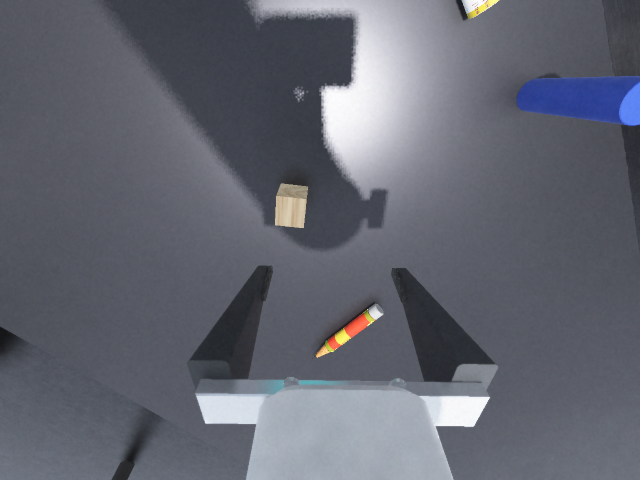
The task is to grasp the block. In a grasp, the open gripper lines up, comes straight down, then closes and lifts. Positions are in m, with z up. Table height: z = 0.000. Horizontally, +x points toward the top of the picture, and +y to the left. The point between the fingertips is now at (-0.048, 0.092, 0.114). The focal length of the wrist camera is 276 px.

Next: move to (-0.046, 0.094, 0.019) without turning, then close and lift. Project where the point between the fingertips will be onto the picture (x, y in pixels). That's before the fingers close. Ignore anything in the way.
(326, 205)

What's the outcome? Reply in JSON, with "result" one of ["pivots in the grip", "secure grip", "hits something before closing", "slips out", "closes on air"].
{"result": "hits something before closing"}
